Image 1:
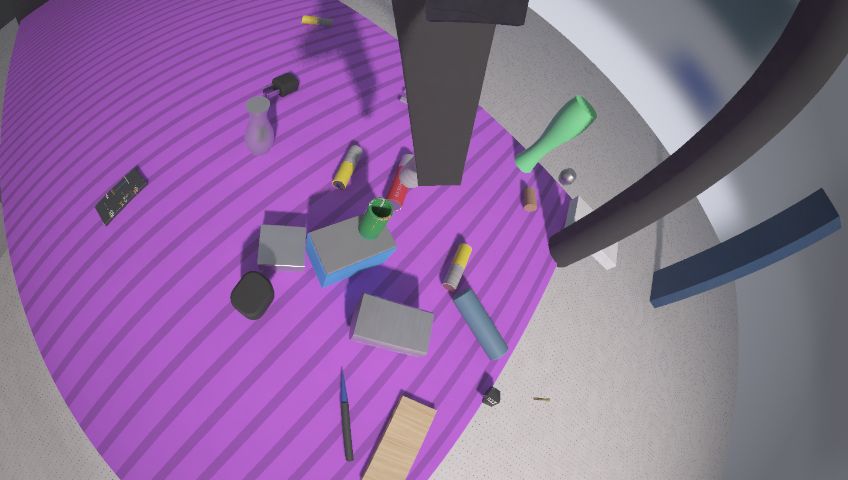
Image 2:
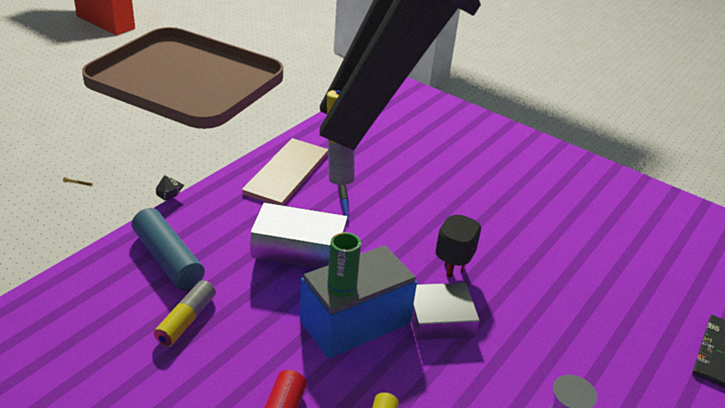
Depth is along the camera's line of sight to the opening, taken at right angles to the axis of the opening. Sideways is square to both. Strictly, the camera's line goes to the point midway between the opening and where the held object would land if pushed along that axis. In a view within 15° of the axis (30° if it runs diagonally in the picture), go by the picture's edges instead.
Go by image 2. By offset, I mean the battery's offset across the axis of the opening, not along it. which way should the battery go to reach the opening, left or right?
right
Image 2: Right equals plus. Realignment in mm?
5 mm
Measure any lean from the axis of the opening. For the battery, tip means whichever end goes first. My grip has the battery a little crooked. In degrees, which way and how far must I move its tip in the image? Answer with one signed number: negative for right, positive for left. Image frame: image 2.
4.6°
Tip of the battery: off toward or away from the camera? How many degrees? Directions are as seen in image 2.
Toward, 11.0°
